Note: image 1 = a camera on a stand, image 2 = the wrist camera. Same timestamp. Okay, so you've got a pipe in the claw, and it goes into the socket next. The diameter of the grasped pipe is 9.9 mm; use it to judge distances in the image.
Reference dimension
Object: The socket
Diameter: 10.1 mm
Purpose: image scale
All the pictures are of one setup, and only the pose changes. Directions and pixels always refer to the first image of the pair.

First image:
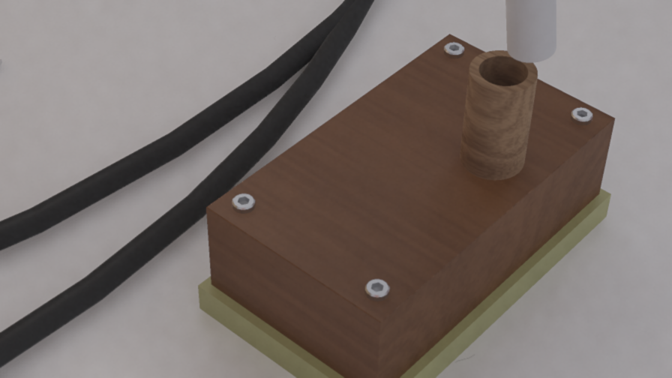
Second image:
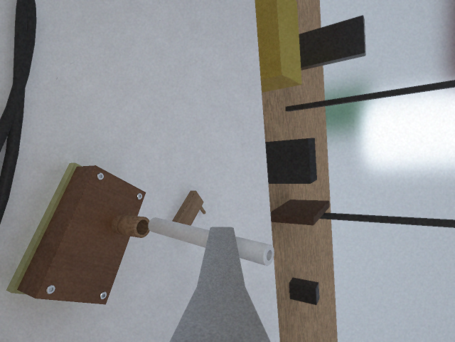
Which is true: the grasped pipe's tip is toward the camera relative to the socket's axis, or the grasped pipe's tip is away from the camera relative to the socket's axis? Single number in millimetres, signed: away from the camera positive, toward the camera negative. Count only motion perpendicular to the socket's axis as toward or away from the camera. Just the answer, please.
1
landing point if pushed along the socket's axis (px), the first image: (528, 71)
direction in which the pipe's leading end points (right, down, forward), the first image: [0.11, 0.71, 0.69]

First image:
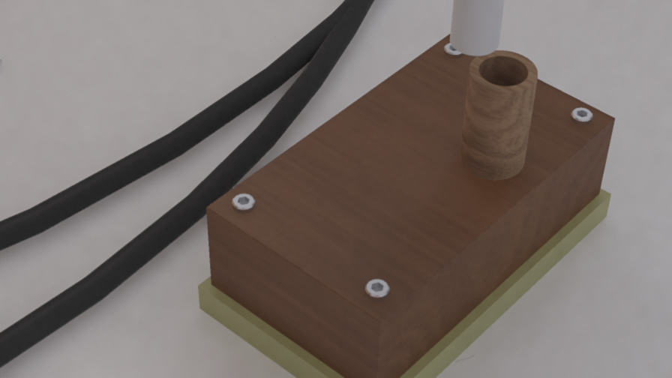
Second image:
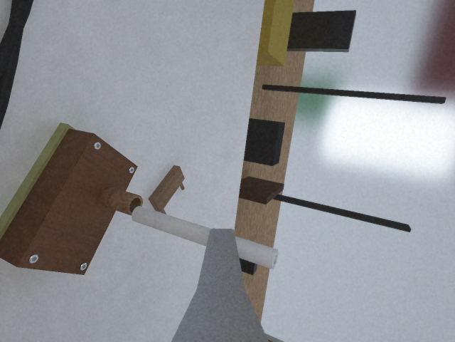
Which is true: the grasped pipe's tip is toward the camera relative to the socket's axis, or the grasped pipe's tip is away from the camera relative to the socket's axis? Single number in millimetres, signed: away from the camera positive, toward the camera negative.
-2
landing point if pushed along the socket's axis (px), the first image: (470, 72)
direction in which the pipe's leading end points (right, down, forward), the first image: [-0.02, 0.73, 0.68]

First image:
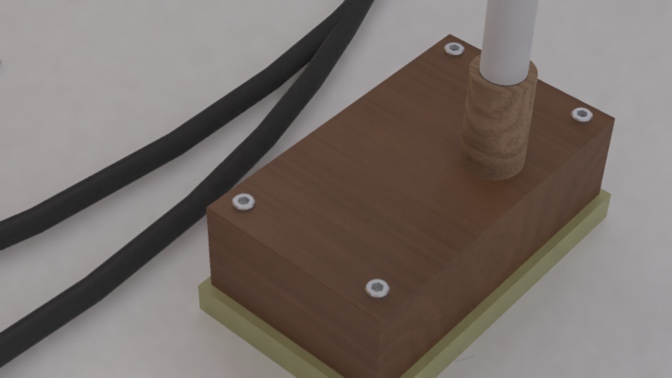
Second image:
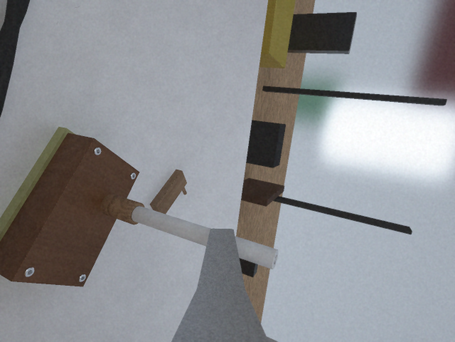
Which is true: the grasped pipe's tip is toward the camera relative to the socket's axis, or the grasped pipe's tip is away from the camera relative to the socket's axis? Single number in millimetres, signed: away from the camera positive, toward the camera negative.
0
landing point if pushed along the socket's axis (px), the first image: (503, 70)
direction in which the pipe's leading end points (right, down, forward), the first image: [-0.02, 0.73, 0.68]
